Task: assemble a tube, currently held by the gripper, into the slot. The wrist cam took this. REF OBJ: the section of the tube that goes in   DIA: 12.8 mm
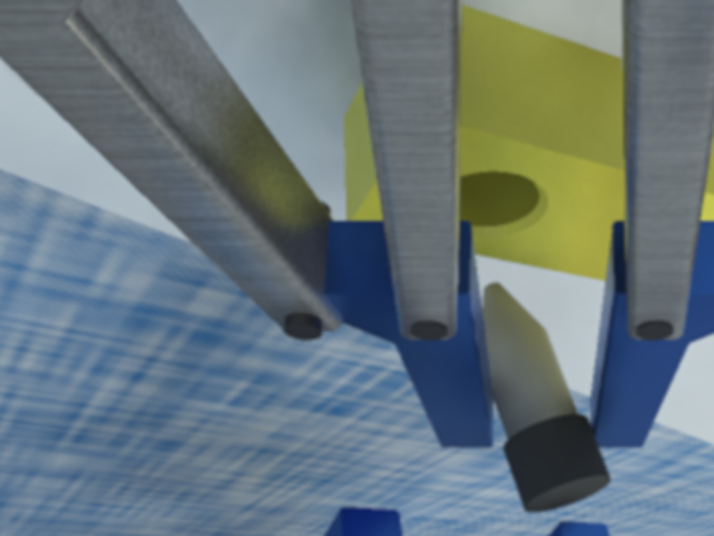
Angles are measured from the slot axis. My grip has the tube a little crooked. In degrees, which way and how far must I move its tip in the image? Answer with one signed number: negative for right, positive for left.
-15°
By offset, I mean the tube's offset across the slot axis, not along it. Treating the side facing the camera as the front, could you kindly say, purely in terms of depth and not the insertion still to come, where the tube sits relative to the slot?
Behind it
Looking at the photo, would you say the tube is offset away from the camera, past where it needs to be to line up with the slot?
Yes
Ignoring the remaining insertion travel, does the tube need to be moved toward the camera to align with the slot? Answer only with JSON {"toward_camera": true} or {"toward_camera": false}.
{"toward_camera": true}
